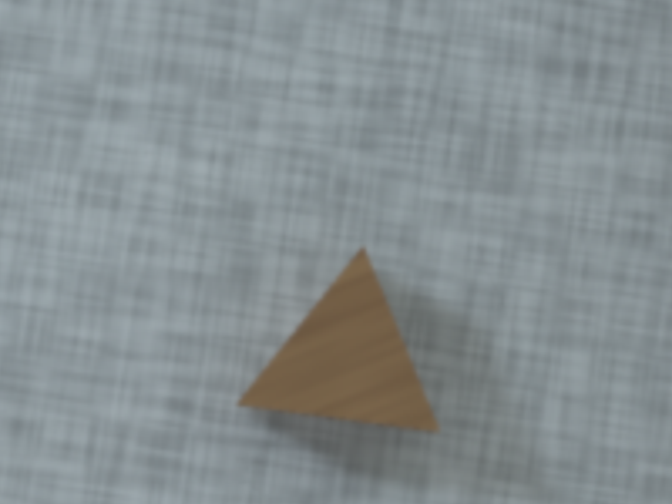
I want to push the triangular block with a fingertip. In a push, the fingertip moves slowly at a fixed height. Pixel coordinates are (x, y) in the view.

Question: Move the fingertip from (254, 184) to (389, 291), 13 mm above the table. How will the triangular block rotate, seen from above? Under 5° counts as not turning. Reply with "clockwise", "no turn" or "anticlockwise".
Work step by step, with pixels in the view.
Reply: In the view, it goes mostly right.
The center of mass is at (342, 361).
The push's line passes above the center of mass.
Pushing right, above the center of mass, turns it clockwise.
Answer: clockwise
